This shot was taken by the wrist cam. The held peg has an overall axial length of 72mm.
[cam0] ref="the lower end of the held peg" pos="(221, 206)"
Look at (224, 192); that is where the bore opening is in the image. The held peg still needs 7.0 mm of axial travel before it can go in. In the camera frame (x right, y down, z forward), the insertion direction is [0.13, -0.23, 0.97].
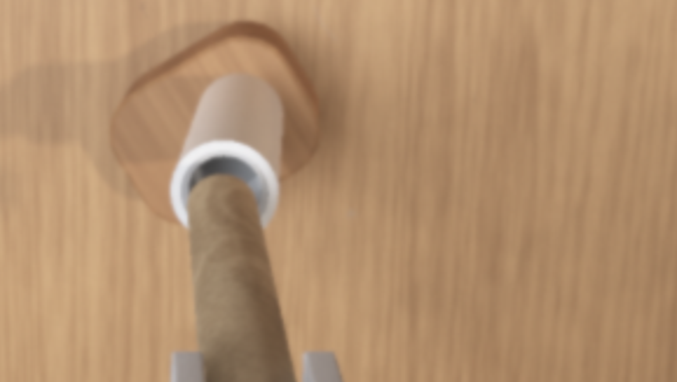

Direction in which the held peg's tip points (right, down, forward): [0.00, -0.31, 0.95]
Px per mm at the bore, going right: 5.9
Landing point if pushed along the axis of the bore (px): (224, 193)
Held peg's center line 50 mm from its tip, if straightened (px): (195, 336)
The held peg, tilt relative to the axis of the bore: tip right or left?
Left
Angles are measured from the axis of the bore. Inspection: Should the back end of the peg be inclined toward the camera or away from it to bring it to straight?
The back end should be inclined 3° toward the camera.
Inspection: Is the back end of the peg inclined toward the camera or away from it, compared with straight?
The back end is inclined 3° away from the camera.
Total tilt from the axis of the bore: 9 deg
